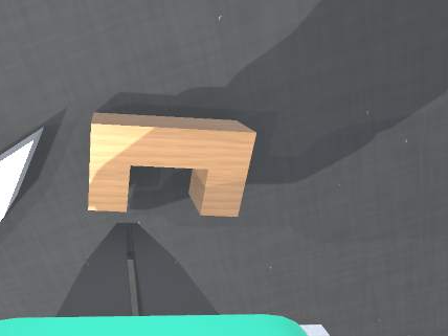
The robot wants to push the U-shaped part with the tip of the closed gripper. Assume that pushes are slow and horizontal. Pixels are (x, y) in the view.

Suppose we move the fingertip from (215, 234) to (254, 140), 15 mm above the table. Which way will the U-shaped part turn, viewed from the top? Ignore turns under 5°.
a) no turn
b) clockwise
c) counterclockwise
c
